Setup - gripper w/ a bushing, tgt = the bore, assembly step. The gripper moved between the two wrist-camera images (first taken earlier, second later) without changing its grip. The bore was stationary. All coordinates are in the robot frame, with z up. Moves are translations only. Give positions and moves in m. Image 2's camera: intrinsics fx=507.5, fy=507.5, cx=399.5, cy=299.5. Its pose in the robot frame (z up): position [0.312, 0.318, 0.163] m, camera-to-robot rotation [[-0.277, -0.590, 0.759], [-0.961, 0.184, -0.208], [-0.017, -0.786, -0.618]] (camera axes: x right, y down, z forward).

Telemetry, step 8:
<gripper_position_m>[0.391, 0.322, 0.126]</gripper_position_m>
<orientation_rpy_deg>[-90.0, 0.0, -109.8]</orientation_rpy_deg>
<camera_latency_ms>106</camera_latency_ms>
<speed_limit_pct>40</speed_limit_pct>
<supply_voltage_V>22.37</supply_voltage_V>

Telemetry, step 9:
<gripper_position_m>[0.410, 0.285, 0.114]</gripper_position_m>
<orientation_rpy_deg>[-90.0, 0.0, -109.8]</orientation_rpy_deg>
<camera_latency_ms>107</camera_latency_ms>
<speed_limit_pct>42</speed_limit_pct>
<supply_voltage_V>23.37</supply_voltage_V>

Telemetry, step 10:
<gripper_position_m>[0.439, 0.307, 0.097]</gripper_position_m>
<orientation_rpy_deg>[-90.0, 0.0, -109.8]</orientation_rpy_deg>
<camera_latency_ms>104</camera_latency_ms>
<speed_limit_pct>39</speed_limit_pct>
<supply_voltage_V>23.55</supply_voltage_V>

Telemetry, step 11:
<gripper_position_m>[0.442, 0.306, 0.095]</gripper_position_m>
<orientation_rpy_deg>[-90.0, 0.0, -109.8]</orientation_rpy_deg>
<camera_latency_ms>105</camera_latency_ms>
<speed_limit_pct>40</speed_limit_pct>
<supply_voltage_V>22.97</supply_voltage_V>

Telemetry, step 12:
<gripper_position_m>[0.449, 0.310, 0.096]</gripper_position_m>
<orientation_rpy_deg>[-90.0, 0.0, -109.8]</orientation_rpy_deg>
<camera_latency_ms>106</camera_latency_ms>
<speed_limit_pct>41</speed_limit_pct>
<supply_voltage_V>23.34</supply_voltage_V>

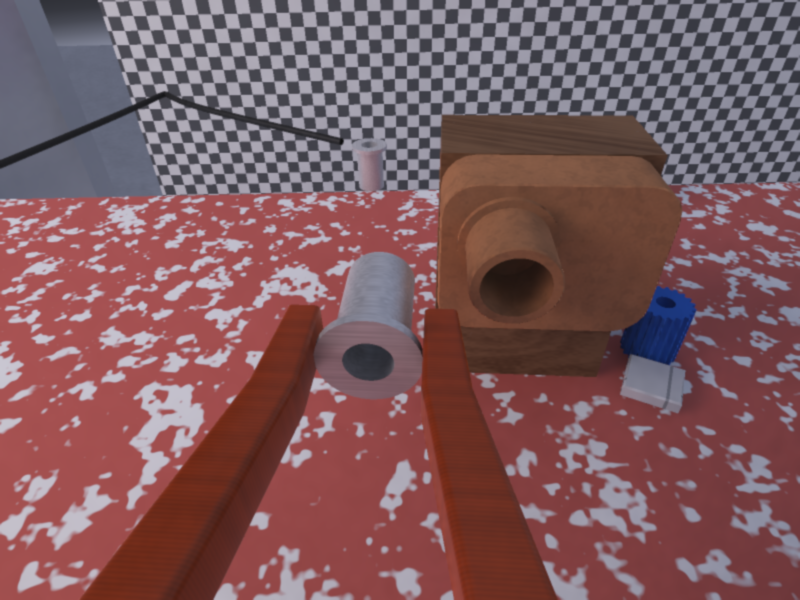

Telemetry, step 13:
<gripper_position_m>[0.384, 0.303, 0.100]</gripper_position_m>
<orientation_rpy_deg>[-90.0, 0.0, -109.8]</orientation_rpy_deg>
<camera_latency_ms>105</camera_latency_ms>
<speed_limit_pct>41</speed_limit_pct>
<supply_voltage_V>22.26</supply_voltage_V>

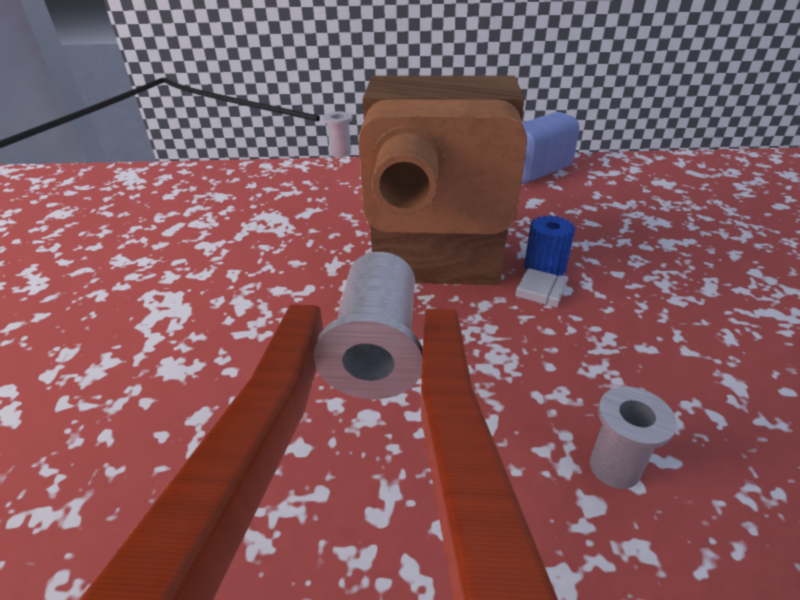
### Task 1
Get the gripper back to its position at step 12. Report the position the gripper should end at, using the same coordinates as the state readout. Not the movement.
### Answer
[0.449, 0.310, 0.096]
